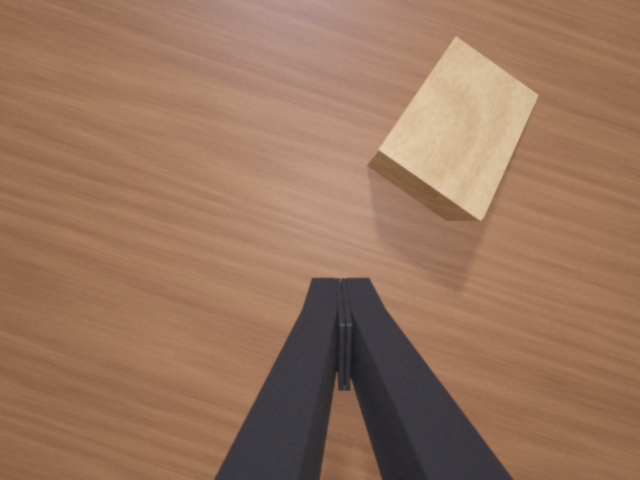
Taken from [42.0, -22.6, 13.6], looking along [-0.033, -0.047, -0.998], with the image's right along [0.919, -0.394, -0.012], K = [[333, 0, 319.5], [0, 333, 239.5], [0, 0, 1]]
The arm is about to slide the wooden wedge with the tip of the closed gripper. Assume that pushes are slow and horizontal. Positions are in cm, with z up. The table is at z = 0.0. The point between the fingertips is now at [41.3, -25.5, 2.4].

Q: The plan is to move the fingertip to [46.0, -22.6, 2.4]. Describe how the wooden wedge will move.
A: It slides along with almost no turn.

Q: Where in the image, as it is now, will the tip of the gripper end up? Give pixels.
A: [433, 174]

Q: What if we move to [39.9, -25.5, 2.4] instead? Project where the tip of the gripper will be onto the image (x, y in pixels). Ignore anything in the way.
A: [301, 322]

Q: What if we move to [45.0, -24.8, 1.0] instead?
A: [420, 242]

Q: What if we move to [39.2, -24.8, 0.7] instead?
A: [281, 300]
